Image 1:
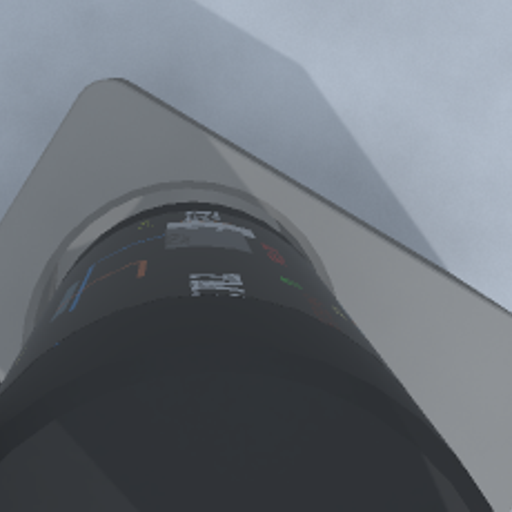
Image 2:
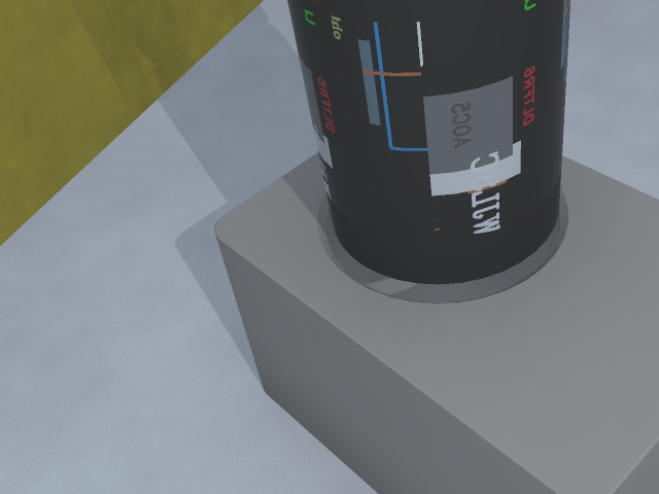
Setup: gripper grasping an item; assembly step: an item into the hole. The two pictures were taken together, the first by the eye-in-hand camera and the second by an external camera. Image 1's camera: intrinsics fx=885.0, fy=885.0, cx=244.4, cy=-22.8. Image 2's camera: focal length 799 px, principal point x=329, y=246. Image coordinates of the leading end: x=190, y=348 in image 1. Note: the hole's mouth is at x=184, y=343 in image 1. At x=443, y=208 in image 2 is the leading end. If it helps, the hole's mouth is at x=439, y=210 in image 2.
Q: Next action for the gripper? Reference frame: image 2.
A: It's lined up and straight, so guide it straight in.
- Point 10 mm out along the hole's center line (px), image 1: x=187, y=357
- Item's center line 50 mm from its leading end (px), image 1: x=195, y=437
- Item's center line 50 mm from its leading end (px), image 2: x=431, y=51
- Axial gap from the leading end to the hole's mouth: 1.3 mm
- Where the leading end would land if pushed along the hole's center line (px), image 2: x=443, y=212
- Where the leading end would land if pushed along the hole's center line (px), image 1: x=189, y=346
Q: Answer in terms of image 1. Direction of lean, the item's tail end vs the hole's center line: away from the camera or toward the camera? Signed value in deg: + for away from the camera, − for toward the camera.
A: -1
